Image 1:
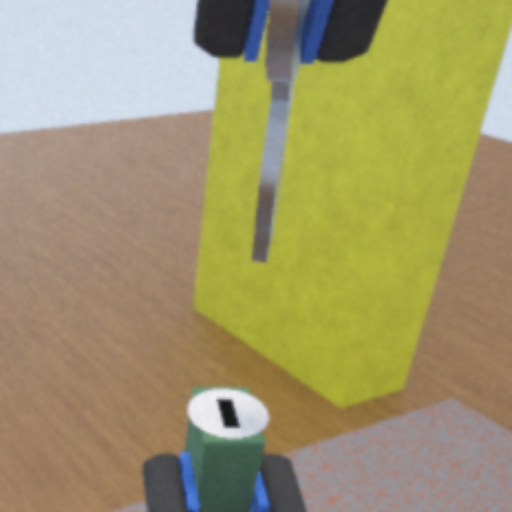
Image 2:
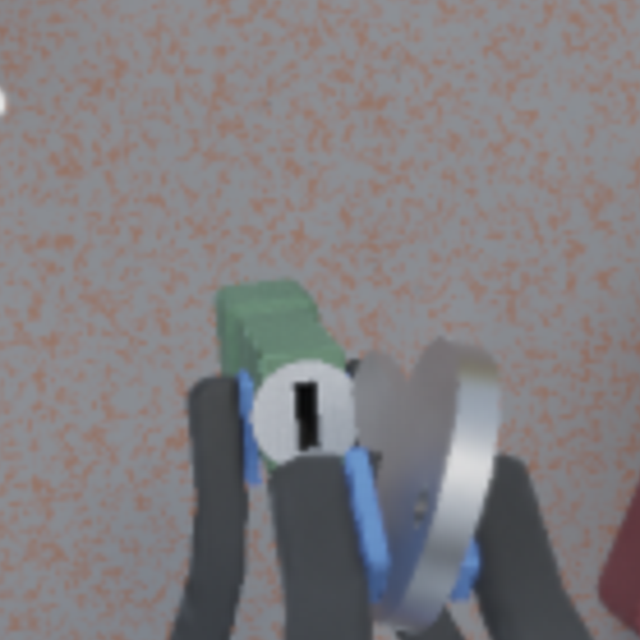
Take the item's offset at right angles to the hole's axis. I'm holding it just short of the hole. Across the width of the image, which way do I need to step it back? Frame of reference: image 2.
To the left.

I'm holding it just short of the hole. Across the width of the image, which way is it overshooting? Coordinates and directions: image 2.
To the right.

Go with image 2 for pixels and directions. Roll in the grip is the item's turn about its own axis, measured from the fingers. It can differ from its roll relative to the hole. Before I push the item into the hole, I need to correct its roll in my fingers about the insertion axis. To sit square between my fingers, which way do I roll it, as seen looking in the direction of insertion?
Counterclockwise

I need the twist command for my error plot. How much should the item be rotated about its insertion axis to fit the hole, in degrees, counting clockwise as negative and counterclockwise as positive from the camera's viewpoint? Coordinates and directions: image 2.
20°

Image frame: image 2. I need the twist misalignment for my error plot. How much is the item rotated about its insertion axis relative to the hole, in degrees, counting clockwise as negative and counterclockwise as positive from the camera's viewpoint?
-20°

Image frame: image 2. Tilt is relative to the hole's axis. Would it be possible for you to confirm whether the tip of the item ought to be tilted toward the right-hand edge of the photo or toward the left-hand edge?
It ought to be tilted toward the left-hand edge.

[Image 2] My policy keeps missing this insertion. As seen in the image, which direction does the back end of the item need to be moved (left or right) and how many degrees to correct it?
Right, 3 degrees

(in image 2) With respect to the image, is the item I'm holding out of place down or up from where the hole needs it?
up
